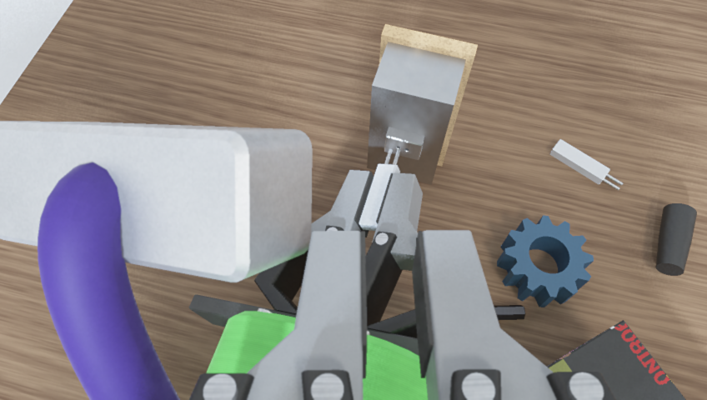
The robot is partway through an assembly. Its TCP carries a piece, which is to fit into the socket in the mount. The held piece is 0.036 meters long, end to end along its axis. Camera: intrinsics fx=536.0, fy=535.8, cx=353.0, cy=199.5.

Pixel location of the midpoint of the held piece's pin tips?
(394, 150)
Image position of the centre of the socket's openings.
(402, 148)
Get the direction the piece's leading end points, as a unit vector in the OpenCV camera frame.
[0.29, -0.85, 0.45]
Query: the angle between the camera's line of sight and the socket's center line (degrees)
56.4°
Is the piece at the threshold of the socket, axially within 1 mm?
Yes
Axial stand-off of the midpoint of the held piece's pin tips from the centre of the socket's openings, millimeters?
0 mm
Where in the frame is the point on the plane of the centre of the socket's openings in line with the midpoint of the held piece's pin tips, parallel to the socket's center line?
(394, 149)
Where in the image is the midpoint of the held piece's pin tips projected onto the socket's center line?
(402, 149)
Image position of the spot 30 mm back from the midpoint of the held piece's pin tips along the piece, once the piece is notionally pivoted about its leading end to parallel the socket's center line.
(374, 213)
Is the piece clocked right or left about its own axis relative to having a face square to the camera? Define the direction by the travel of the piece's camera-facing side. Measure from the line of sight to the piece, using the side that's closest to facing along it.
Left
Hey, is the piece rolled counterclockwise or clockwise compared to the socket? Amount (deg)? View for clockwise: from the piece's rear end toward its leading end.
Can't tell exactly from this view: somewhere between 9.0° counterclockwise and 43.0° counterclockwise. I'd look again from closer, or from another side.
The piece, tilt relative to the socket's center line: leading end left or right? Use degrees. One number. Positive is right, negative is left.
0.0
